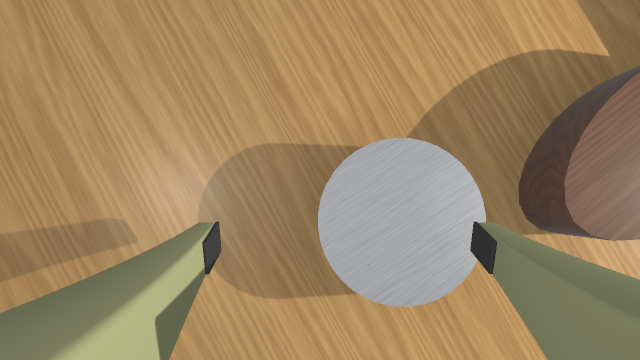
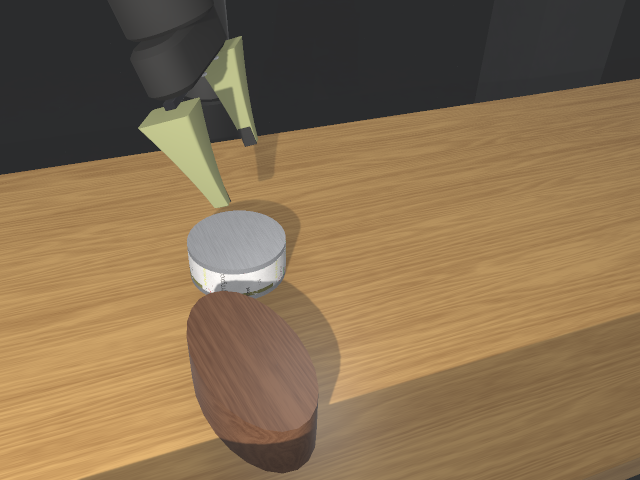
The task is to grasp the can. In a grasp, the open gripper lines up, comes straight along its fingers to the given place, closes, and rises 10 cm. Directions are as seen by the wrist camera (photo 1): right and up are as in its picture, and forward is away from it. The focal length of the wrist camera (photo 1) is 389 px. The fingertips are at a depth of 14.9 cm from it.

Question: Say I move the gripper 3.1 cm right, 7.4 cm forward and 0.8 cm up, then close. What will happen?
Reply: It's held firmly, and lifts cleanly.

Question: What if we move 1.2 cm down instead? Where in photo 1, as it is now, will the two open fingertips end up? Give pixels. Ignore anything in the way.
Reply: [220, 266] and [471, 266]

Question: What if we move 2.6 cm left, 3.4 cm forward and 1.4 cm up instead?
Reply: [184, 195] and [388, 195]

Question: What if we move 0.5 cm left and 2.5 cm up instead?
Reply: [206, 171] and [457, 171]
